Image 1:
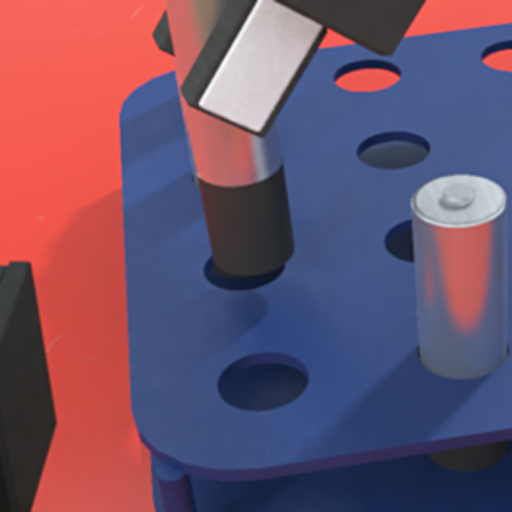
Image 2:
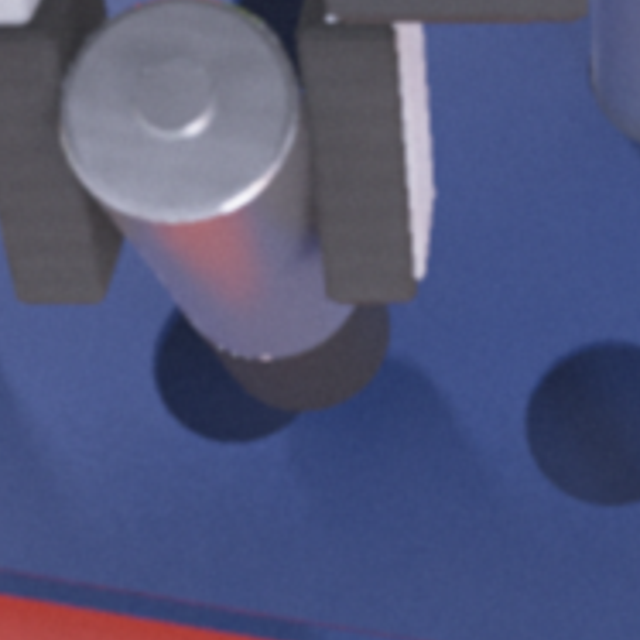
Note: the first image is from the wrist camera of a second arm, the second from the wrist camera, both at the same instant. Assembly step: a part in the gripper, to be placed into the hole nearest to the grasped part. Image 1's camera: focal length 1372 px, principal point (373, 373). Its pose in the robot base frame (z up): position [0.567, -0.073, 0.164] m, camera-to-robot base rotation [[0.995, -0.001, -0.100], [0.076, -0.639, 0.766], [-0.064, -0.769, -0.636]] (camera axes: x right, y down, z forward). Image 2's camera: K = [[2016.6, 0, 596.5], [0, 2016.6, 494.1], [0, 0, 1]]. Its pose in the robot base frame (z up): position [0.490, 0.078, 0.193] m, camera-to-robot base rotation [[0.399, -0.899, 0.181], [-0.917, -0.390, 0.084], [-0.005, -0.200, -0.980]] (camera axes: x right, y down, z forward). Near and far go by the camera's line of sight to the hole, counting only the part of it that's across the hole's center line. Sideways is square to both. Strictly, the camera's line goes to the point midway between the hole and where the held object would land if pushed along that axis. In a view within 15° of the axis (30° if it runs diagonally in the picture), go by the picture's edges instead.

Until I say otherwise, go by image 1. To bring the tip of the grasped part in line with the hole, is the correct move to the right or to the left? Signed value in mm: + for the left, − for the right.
2.0
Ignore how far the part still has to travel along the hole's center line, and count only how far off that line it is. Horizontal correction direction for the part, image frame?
left
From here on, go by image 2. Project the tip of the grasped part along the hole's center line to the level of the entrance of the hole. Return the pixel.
(318, 352)
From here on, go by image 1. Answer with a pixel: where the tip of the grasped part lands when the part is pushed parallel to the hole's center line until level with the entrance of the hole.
(258, 286)
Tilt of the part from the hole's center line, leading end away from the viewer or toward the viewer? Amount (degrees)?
0°
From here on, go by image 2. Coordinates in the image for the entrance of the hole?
(237, 360)
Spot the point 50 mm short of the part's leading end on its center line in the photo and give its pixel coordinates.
(177, 104)
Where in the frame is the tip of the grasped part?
(306, 329)
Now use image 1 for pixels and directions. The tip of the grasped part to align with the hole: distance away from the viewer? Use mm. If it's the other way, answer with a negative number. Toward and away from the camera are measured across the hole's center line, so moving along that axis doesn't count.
6.8
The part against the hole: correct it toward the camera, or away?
away
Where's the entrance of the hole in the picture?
(244, 266)
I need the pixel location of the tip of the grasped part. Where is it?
(254, 253)
